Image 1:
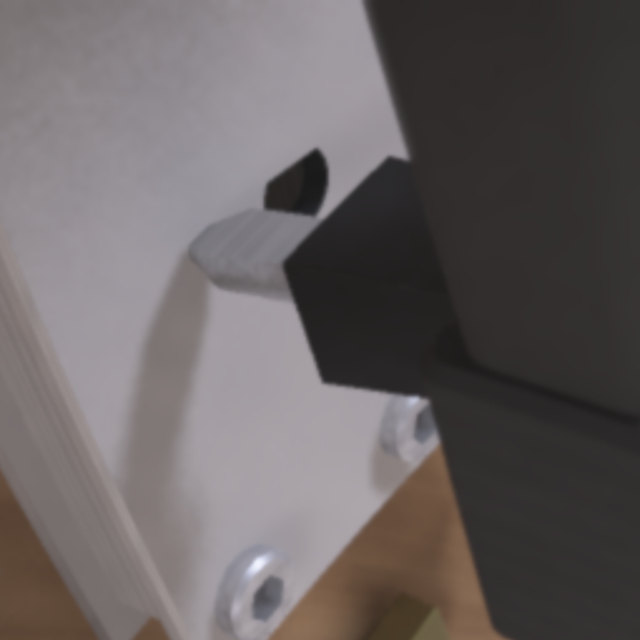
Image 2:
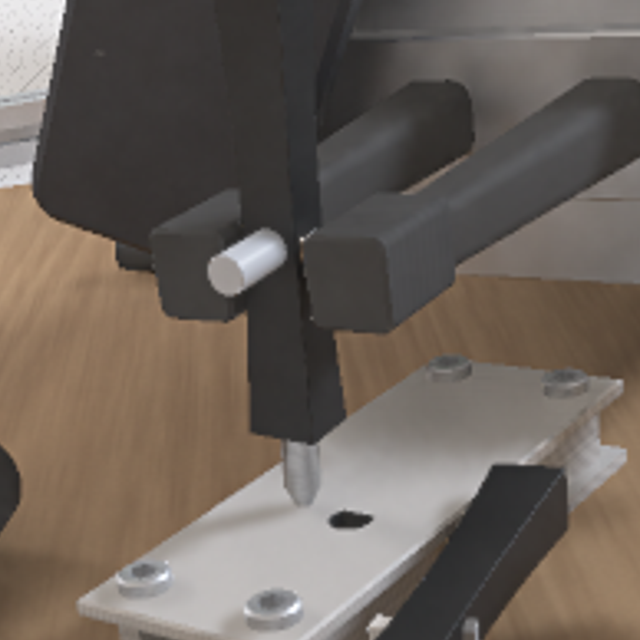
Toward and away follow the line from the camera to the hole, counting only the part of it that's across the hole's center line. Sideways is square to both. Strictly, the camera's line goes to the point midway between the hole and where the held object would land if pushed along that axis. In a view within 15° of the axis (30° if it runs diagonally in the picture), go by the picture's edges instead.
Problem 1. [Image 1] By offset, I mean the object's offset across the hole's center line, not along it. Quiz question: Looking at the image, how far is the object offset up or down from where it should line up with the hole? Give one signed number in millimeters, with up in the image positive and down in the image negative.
-3.9 mm
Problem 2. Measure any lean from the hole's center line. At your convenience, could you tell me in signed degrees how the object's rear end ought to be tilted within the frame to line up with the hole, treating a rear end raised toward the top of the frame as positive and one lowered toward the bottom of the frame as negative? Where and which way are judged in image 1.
-3°
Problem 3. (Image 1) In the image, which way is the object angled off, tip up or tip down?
Tip down
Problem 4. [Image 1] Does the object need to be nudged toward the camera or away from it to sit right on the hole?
Away from it
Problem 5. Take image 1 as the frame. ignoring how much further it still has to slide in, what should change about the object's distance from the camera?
make it farther
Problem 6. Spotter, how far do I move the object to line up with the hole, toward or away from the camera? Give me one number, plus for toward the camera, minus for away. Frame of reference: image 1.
-6.5 mm
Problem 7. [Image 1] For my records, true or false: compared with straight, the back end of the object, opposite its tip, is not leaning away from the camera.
False
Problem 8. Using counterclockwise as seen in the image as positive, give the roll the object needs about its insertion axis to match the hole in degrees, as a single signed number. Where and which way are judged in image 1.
-5
